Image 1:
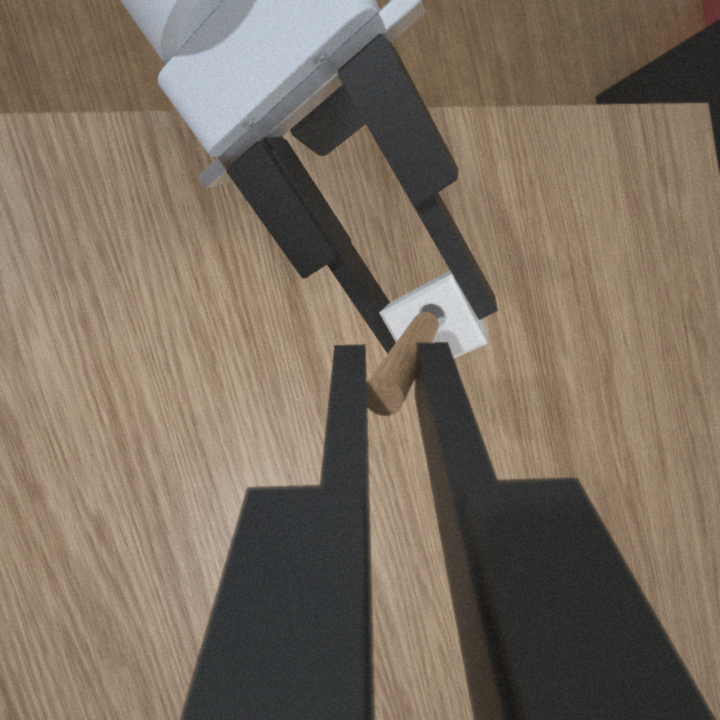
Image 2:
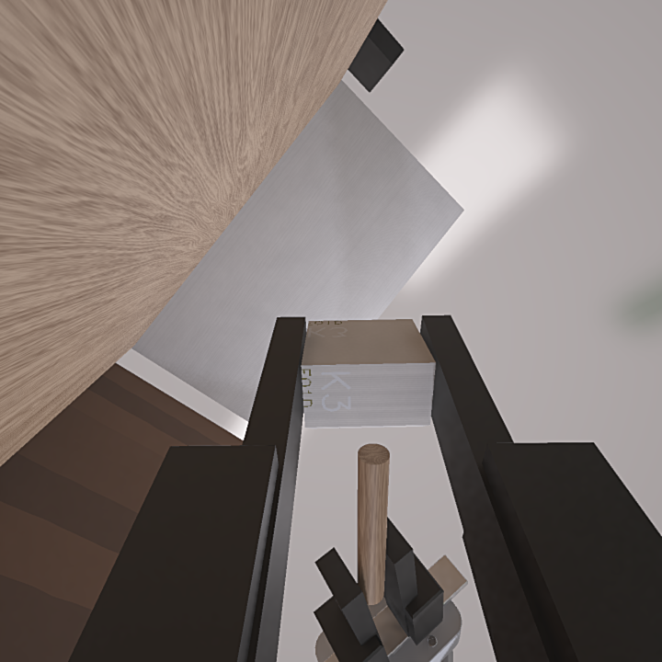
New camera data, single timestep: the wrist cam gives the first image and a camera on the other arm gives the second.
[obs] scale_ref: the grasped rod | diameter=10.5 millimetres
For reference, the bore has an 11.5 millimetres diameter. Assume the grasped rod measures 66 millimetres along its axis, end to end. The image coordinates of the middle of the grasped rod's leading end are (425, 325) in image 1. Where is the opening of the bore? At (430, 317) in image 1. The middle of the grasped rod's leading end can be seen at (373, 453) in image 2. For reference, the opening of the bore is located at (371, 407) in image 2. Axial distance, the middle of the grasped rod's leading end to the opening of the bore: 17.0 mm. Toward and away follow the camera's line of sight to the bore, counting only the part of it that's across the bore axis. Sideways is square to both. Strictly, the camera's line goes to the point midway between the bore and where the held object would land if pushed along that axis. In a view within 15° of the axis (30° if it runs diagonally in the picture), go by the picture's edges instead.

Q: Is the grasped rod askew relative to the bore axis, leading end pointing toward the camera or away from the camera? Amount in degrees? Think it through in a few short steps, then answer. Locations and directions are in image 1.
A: If it were straight, the grasped rod would be seen about 18° from end-on
It's seen about 18° from end-on
Its back end leans 18 - 18 = 0°
=> 0°
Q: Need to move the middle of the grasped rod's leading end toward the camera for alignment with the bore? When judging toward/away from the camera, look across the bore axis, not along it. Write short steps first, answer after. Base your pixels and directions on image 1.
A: Image 1: leading end at (425, 325), bore at (430, 317)
Image 2: leading end at (373, 453), bore at (371, 407)
Let g be the gap along the axis, d the offset away from image 1's camera, and s the offset to the right in image 1
s ≈ -0.3 mm
In image 1 it looks 3.5 mm out along the axis: 0.29 g + 0.96 d = 3.5
In image 2 it looks 14.7 mm out along the axis: 0.84 g - 0.25 d - 0.49 s = 14.7
Solving: g = 16.9 mm, d = -1.5 mm
=> no
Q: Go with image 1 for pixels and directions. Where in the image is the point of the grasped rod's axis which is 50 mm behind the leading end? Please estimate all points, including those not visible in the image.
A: (397, 372)
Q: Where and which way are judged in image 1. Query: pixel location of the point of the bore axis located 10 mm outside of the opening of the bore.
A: (426, 324)
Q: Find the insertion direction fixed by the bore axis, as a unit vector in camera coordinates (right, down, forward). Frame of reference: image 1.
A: [0.28, -0.35, 0.90]
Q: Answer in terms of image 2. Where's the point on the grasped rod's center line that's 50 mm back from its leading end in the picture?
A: (371, 561)
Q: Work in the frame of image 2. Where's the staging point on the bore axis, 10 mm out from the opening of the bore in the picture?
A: (370, 434)
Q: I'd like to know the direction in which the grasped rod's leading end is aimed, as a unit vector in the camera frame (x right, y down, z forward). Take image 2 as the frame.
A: [-0.02, -0.92, -0.38]
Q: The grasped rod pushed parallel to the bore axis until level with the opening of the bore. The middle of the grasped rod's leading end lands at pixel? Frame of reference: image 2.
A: (374, 409)
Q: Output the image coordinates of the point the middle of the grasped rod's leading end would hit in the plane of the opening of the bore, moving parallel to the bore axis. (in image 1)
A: (431, 314)
